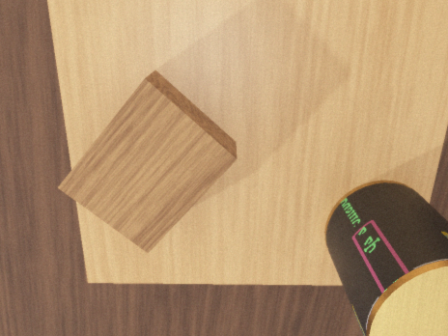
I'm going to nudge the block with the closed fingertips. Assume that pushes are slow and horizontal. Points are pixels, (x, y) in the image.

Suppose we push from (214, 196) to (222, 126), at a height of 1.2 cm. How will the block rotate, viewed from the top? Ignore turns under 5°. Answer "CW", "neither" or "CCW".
CCW
